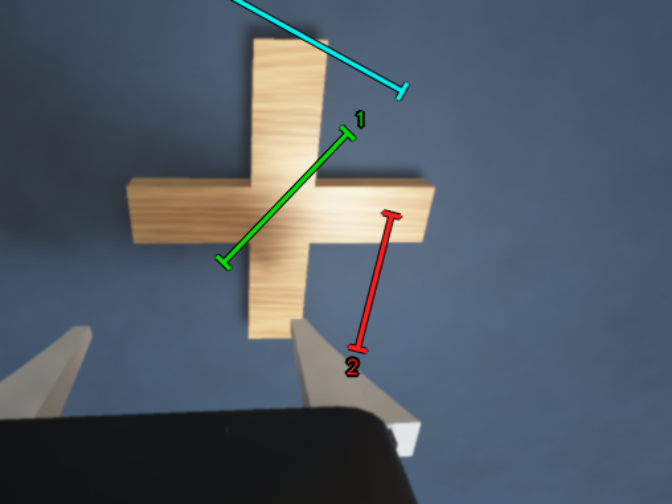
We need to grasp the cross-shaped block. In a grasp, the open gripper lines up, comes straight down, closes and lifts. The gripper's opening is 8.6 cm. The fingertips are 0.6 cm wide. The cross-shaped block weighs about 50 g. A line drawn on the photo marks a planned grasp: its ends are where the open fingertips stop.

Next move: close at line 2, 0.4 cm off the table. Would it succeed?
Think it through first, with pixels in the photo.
Open fingertips: [357, 348] and [391, 214]
Way in: a finger hits the cross-shaped block at [394, 211].
Answer: No
